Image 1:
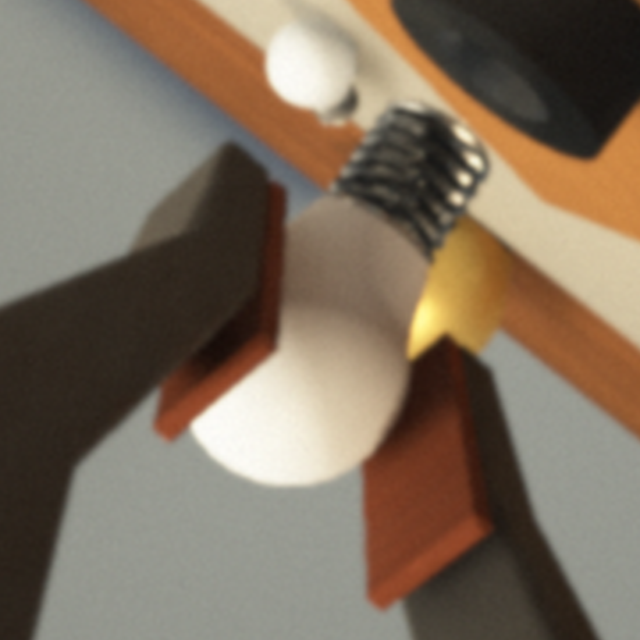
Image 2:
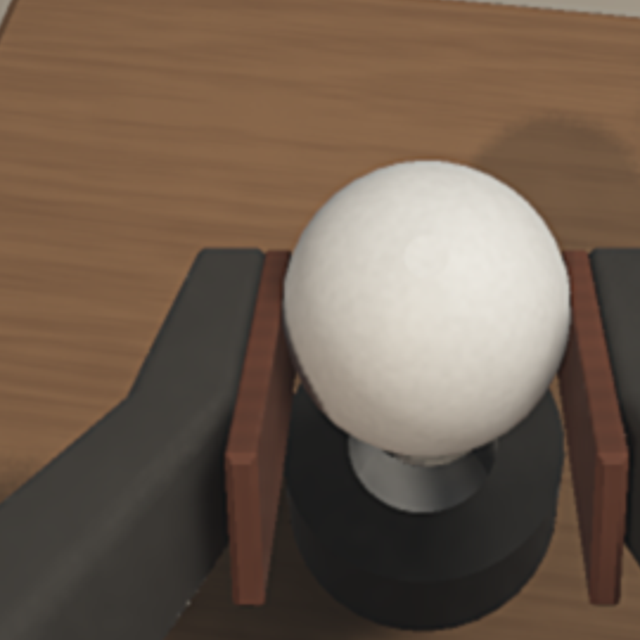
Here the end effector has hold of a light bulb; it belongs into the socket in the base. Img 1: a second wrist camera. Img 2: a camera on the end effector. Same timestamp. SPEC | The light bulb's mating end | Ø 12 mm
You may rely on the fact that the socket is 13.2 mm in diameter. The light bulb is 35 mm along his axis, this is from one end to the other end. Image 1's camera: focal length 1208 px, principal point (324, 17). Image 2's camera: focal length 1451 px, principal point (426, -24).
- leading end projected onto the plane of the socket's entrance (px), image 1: (489, 74)
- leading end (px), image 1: (438, 136)

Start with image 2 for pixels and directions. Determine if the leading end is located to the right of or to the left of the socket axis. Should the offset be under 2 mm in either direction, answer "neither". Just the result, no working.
neither
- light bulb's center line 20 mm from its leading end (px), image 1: (323, 312)

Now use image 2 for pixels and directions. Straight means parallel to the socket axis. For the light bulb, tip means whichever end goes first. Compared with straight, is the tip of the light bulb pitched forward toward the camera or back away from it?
The tip is pitched back away from the camera.

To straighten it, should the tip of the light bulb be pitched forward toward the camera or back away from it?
The tip should be pitched forward toward the camera.
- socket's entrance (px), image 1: (490, 76)
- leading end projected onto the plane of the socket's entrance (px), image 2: (426, 440)

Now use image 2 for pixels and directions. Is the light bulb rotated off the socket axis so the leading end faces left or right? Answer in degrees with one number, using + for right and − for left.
0
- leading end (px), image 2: (426, 397)
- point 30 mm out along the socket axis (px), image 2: (422, 248)
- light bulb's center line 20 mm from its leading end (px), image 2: (426, 326)
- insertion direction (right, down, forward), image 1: [0.64, -0.74, 0.20]
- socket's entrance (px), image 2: (423, 439)
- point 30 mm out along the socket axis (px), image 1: (290, 325)

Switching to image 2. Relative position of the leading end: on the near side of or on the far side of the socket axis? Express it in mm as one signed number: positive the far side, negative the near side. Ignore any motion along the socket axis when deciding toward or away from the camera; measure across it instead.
0

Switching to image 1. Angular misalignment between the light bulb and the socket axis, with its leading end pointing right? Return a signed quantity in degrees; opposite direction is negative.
-5
